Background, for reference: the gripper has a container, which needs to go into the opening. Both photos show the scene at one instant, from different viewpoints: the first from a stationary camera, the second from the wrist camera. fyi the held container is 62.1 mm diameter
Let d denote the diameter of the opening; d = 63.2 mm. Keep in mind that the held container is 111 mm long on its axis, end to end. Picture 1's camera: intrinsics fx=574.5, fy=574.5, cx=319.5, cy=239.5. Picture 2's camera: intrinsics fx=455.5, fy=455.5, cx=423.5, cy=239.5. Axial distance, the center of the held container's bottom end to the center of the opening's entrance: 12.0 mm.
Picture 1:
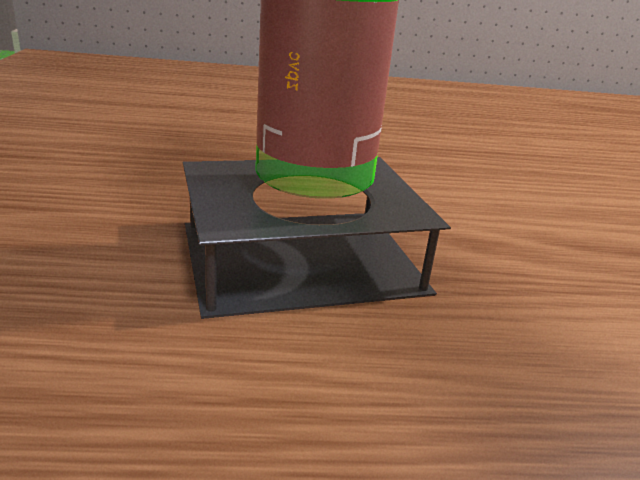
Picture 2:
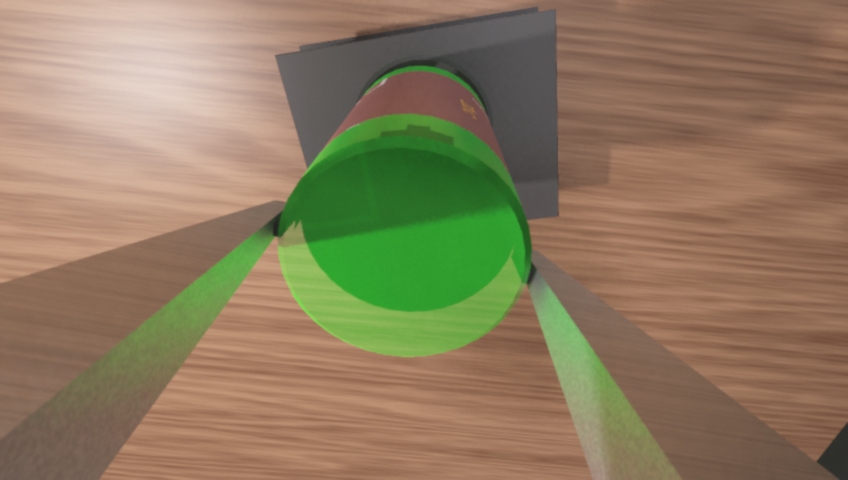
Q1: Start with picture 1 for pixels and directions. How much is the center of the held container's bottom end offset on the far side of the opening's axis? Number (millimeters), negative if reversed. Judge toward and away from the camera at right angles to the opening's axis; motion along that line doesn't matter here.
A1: 0.2
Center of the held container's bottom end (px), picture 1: (314, 175)
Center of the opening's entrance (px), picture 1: (312, 196)
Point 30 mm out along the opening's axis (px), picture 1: (316, 142)
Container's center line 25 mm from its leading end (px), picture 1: (318, 129)
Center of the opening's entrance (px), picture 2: (422, 130)
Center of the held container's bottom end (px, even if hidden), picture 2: (420, 137)
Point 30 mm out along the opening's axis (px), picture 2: (420, 148)
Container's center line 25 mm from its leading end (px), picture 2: (418, 154)
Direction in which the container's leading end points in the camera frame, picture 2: [0.03, -0.48, 0.88]
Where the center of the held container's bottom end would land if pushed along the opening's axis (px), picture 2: (421, 130)
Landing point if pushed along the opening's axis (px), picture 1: (313, 196)
